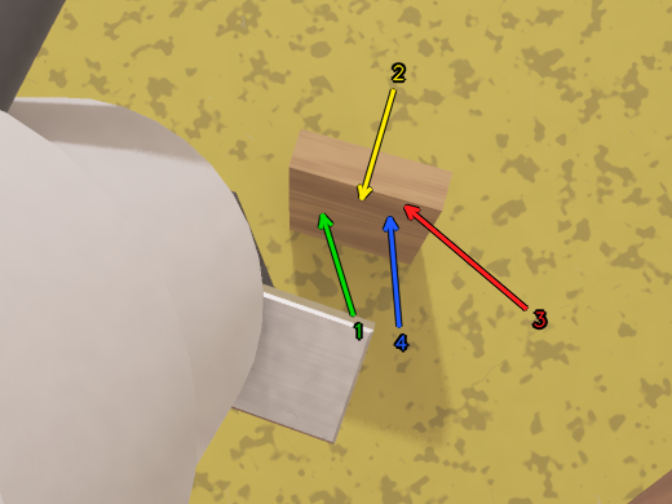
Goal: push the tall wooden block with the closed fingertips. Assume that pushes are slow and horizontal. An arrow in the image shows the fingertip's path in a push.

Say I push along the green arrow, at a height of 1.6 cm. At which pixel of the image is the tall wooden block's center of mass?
(361, 204)

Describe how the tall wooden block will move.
It slides, and turns clockwise by about 25° (seen from above).
